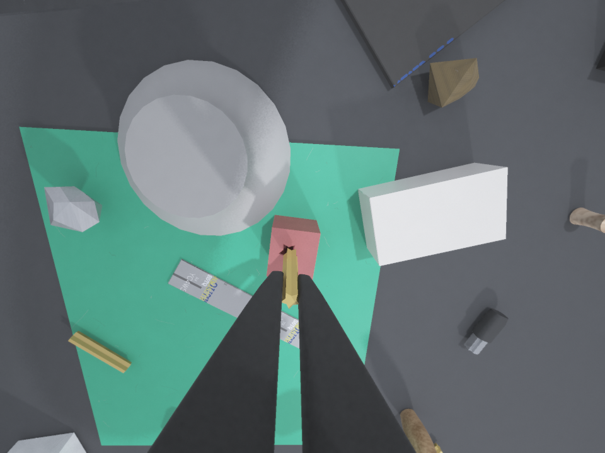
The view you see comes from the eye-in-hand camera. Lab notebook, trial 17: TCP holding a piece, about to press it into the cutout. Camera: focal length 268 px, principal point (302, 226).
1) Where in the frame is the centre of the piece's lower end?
(290, 254)

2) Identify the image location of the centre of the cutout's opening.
(287, 252)

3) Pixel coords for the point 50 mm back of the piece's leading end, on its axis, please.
(290, 298)

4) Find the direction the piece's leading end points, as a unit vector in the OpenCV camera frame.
[-0.04, -0.34, 0.94]

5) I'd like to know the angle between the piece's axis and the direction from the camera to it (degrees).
25°

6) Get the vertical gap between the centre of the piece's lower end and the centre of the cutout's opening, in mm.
2.7 mm

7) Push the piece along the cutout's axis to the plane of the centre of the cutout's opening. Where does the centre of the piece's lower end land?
(290, 252)

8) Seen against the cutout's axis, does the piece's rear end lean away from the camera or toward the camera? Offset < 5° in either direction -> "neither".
neither
